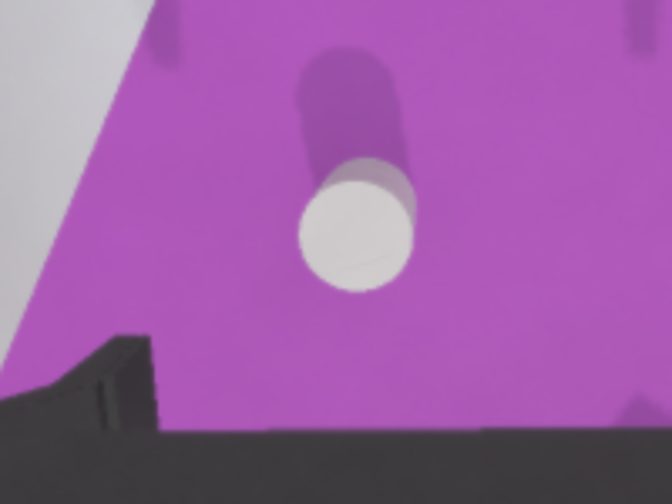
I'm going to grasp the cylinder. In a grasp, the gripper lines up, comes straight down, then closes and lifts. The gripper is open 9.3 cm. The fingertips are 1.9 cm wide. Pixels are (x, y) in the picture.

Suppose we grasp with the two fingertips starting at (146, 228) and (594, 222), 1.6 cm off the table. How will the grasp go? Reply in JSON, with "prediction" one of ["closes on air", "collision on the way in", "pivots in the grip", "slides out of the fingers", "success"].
{"prediction": "success"}
